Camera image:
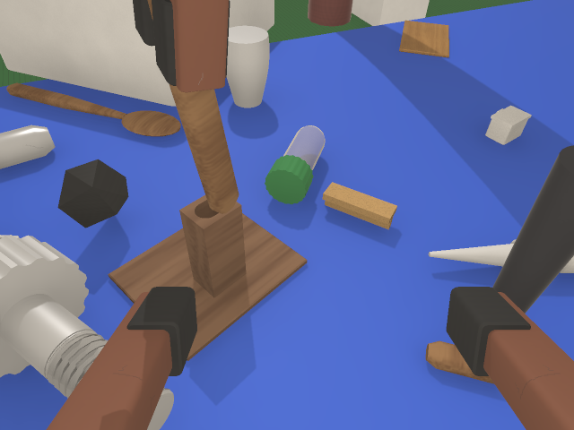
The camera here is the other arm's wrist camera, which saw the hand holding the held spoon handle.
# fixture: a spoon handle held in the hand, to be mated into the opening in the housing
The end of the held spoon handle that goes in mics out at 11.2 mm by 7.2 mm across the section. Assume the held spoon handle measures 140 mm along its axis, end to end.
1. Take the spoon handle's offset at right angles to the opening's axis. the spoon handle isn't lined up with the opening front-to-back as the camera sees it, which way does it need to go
back, away from the camera
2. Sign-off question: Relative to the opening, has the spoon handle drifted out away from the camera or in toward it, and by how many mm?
In toward the camera, 14 mm
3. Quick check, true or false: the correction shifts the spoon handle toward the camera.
False
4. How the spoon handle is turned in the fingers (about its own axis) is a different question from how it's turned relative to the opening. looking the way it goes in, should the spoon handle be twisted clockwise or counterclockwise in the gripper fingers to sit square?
clockwise
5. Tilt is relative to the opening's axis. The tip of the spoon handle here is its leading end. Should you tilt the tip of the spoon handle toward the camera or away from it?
toward
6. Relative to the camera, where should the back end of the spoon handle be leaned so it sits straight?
Away from the camera
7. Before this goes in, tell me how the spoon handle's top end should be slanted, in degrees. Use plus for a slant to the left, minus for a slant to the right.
-6.6°
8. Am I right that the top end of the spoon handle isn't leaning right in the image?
Yes
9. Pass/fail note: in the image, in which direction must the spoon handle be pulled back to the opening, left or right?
Left
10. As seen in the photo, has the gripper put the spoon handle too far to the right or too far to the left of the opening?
It has put it too far to the right.
